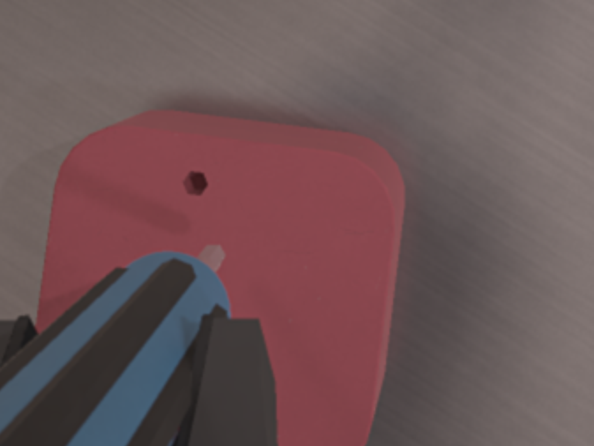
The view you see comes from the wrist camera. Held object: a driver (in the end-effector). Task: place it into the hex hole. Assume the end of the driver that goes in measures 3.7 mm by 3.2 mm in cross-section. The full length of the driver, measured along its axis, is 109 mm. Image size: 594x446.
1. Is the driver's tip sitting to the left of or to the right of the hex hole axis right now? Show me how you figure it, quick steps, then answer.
Tip at (213, 255), hex hole at (195, 183)
Gap along the axis ≈ 9.8 mm
Pushed straight in, it lands at (227, 240)
Its miss has a component of 33.1 px to the right
Scale that way ≈ 6.1 px/mm
Offset = 33.1 / 6.1 = 5.4 mm
Answer: Right

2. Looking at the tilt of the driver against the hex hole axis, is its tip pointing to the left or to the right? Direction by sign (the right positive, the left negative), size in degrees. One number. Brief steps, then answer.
Tip at (213, 255)
50 mm back along its center line: (143, 347)
If it were straight, that would be at (107, 367)
The difference has a component of 35.1 px to the right
At about 8.93 px/mm, that's 35.1 / 8.93 = 3.9 mm
Its tail end leans asin(3.9 / 50) = 4° that way, so its tip points to the left
Answer: -4

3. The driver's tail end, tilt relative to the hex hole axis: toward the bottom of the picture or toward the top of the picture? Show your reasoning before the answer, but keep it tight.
Tip at (213, 255)
50 mm back along its center line: (143, 347)
If it were straight, that would be at (107, 367)
The difference has a component of 20.2 px toward the top of the picture
At about 9.24 px/mm, that's 20.2 / 9.24 = 2.2 mm
Its tail end leans asin(2.2 / 50) = 3° that way, so its tip points toward the bottom of the picture
Answer: Up

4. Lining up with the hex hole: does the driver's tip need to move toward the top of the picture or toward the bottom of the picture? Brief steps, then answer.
Tip at (213, 255), hex hole at (195, 183)
Gap along the axis ≈ 9.8 mm
Pushed straight in, it lands at (227, 240)
Its miss has a component of 56.7 px toward the bottom of the picture
Scale that way ≈ 6.25 px/mm
Offset = 56.7 / 6.25 = 9.1 mm
Answer: Up
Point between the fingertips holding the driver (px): (129, 346)
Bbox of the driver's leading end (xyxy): [202, 244, 225, 266]
